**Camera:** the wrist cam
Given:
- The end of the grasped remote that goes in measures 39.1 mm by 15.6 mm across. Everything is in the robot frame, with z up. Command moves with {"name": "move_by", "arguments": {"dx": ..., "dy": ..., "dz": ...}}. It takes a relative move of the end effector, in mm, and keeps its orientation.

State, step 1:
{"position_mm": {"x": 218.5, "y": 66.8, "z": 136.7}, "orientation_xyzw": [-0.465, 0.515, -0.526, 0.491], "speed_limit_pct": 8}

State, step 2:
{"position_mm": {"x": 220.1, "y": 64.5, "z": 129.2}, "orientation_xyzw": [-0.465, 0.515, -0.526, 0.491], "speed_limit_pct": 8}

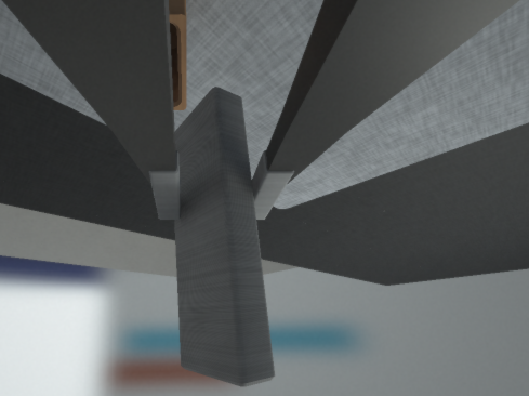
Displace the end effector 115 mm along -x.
{"name": "move_by", "arguments": {"dx": -115.0, "dy": 0.0, "dz": 0.0}}
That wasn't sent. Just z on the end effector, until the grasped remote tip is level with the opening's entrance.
{"name": "move_by", "arguments": {"dx": 0.0, "dy": 0.0, "dz": -23.0}}
